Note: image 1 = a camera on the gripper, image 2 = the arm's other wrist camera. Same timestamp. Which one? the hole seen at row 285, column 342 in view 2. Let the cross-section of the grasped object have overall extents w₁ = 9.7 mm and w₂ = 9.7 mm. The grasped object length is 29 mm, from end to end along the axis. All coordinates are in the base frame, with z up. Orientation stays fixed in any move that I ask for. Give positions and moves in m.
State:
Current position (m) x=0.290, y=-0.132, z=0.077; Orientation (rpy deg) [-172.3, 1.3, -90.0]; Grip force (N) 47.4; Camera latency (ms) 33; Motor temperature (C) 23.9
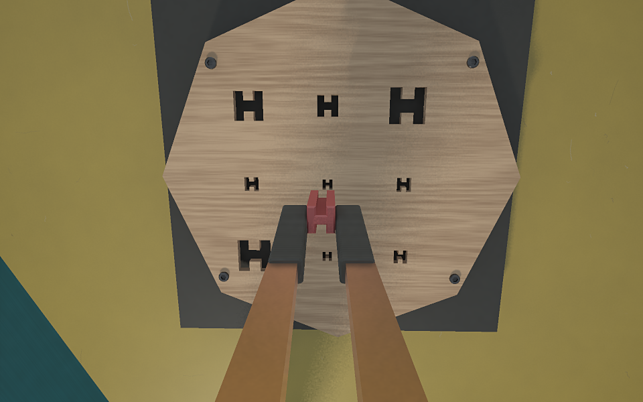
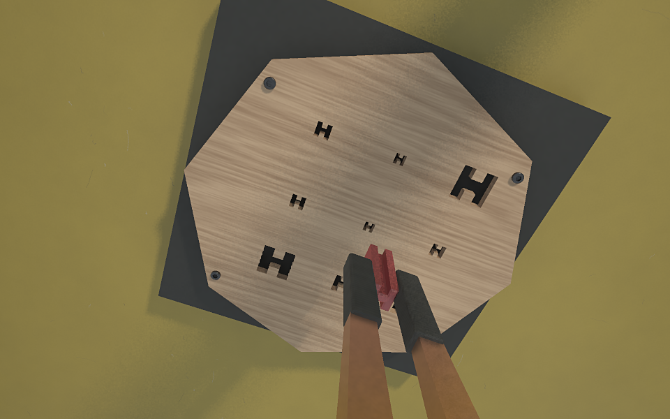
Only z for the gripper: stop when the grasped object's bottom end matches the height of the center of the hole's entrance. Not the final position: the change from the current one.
x=0.000, y=0.000, z=-0.029
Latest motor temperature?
23.9 C
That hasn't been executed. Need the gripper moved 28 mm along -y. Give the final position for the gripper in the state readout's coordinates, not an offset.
x=0.290, y=-0.160, z=0.077
